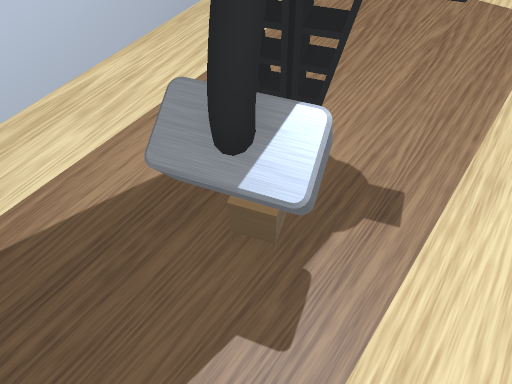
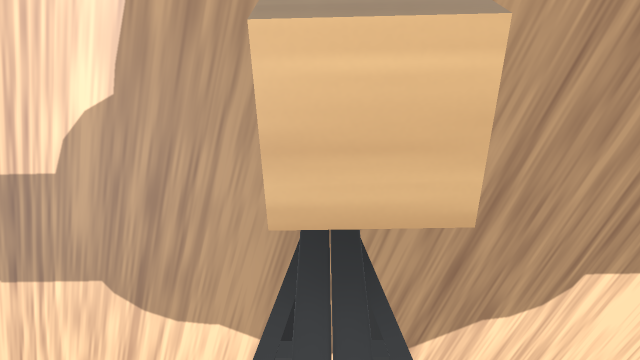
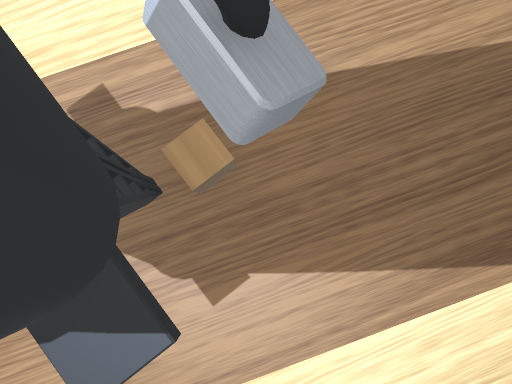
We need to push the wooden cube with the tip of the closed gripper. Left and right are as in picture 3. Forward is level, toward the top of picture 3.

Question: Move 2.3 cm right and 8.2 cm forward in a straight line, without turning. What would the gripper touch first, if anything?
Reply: The wooden cube
